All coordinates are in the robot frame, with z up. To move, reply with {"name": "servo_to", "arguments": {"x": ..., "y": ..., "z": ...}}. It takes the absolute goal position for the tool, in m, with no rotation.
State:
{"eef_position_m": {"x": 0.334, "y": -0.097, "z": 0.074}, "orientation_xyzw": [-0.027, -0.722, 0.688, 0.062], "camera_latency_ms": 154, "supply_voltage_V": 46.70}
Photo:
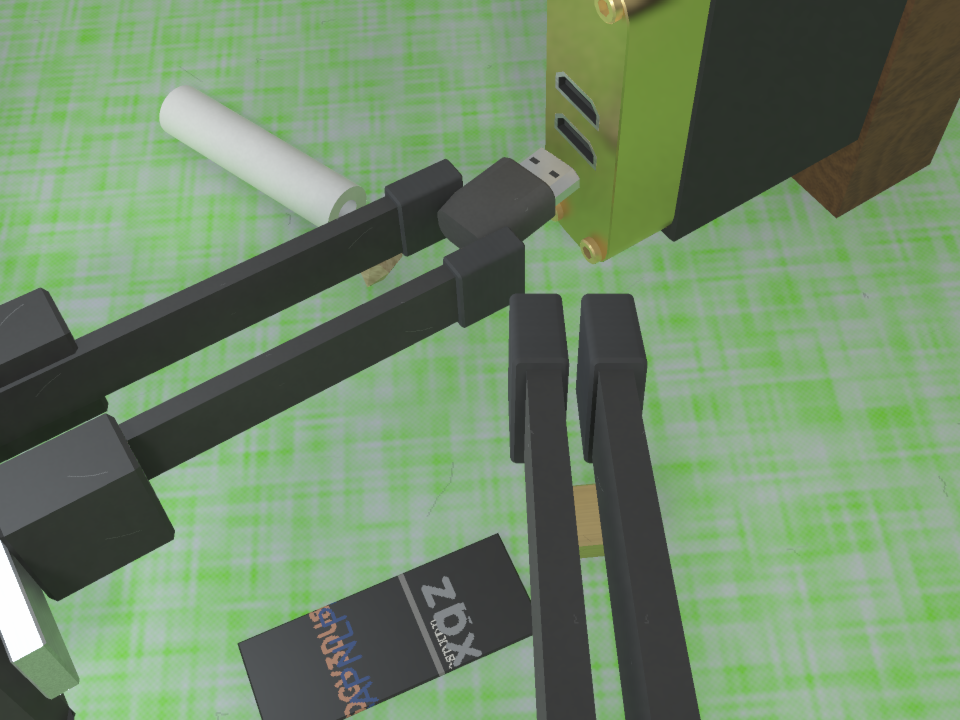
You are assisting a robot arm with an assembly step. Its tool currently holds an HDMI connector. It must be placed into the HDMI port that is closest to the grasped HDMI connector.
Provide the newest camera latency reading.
154 ms
